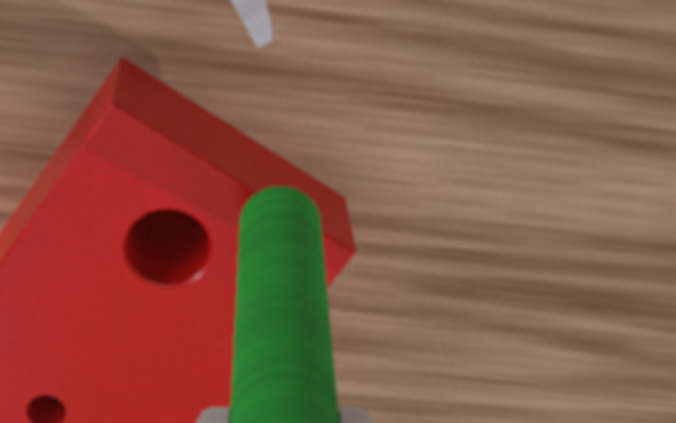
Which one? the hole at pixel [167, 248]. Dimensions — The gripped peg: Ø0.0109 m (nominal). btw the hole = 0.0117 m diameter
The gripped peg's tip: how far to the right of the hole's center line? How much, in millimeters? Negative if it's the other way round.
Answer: 15.3
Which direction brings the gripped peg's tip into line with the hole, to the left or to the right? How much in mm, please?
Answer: 15.3 mm left
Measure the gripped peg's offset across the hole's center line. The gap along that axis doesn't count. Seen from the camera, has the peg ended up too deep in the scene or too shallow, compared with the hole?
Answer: Too shallow
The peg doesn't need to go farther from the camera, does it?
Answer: Yes, it does.
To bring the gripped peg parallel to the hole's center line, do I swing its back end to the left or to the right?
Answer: Right
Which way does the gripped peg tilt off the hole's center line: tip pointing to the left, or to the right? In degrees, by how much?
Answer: 2° right
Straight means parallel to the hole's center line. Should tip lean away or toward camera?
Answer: toward
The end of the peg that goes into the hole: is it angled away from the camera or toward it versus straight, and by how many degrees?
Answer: Away from the camera, 2°
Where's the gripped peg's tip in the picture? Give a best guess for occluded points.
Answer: [280, 220]
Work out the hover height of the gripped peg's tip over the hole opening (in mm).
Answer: 3.8
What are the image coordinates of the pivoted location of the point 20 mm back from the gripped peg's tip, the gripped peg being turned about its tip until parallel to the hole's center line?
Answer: [286, 293]
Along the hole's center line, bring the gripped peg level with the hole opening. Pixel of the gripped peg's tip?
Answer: [279, 208]
